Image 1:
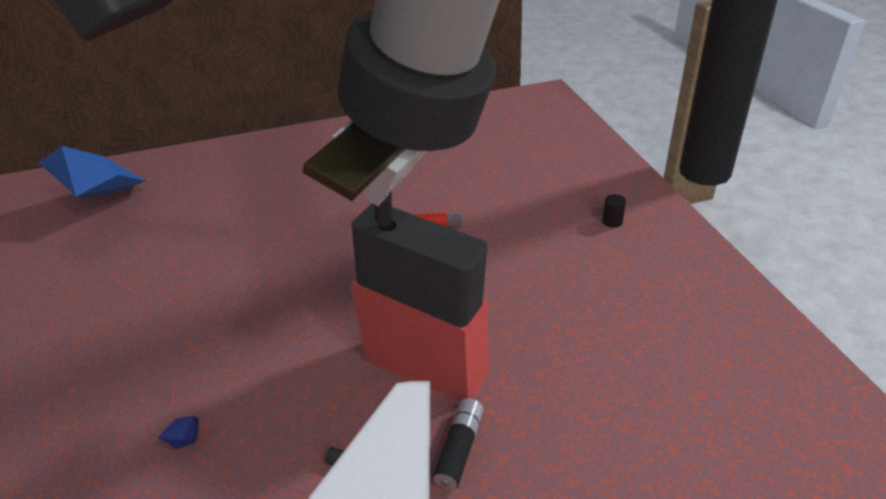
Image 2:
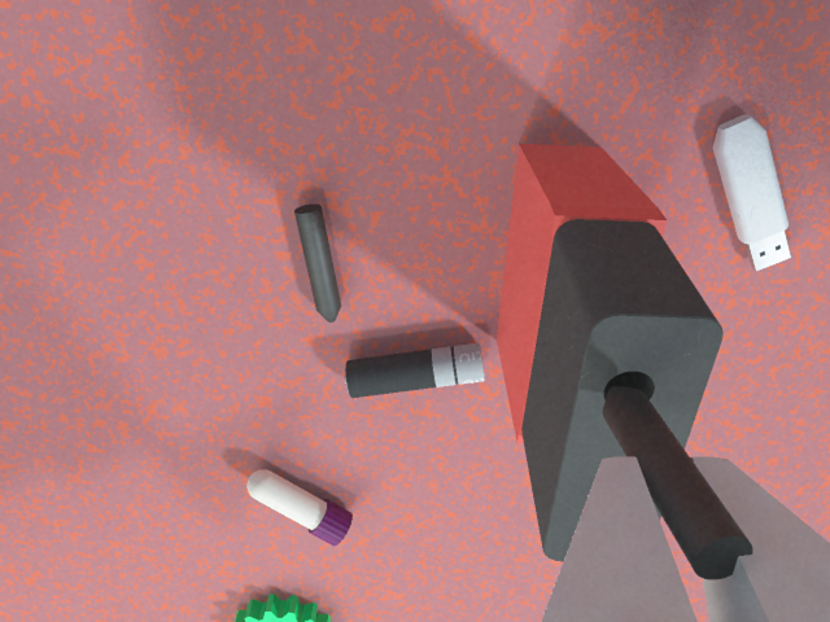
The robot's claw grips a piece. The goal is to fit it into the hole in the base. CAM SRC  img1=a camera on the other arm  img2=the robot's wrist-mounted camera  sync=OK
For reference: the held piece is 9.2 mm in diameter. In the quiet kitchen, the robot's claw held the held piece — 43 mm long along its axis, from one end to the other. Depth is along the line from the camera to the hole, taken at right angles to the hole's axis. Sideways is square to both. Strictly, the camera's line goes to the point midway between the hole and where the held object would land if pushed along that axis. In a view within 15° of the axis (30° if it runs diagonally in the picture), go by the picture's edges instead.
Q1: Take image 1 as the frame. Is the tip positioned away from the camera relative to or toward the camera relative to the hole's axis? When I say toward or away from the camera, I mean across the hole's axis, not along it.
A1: toward
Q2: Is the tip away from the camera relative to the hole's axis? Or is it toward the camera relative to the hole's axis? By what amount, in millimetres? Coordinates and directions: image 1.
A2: toward, 2.4 mm
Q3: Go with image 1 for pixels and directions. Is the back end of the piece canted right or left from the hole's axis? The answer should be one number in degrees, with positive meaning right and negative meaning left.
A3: 1
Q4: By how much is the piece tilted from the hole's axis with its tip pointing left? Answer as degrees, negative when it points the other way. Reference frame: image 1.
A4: 1
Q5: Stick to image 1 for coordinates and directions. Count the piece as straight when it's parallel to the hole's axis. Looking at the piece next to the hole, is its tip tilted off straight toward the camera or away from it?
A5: Its tip is tilted off toward the camera.
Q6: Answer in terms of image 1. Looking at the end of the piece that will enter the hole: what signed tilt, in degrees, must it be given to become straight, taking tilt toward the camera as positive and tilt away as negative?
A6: -8°
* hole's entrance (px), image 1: (387, 225)
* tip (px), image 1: (383, 227)
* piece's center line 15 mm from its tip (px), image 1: (383, 202)
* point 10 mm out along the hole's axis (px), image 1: (386, 210)
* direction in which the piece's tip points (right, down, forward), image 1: [-0.02, 0.84, 0.54]
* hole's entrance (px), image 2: (629, 391)
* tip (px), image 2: (614, 391)
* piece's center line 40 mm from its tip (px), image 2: (714, 544)
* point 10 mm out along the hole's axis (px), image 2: (642, 424)
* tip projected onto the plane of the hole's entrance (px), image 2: (614, 390)
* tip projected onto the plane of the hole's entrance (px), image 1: (383, 228)
